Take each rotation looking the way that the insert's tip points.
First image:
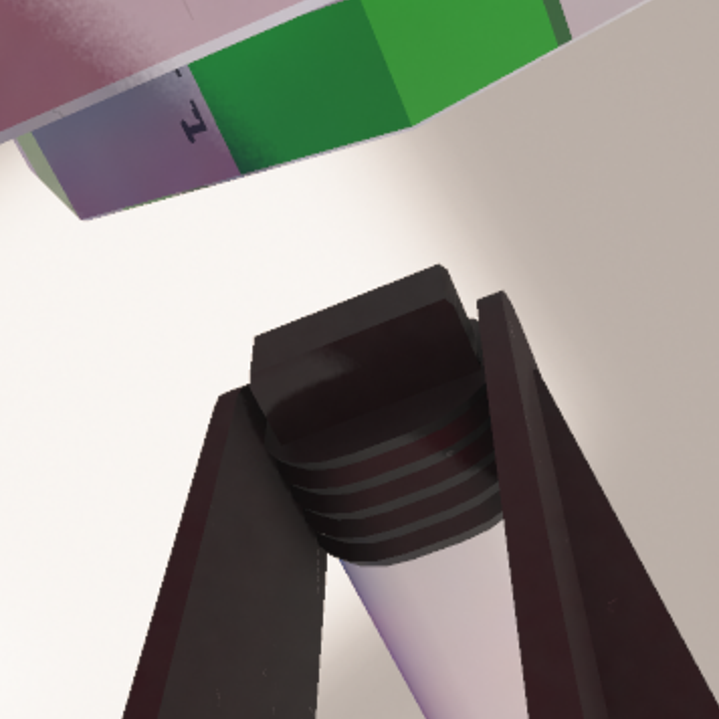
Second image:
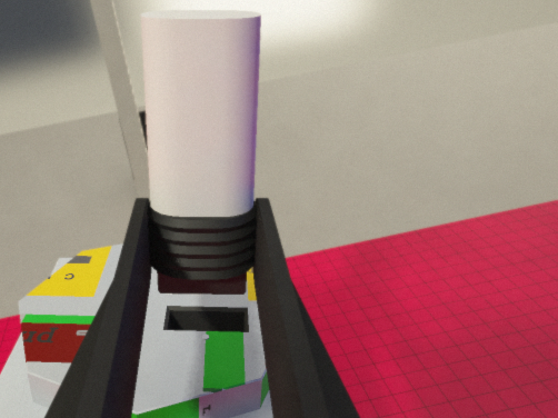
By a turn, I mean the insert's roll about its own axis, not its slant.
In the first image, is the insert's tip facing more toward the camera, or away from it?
toward
